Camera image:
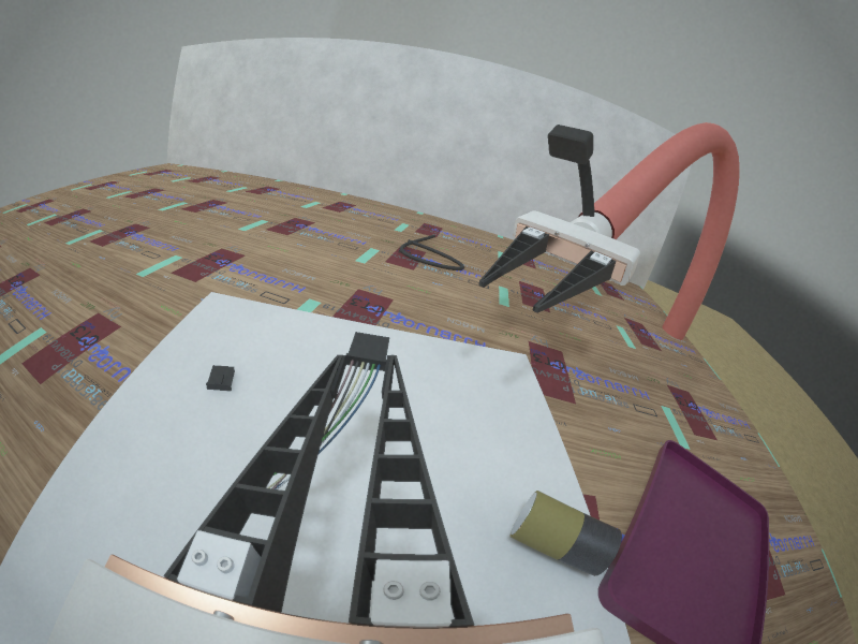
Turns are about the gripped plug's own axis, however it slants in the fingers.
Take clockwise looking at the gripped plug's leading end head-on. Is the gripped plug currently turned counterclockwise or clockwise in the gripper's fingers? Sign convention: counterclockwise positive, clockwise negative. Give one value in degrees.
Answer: 11
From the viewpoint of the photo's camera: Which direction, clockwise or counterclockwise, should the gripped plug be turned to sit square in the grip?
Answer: Counterclockwise
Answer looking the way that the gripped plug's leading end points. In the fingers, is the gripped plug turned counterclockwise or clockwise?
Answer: Clockwise
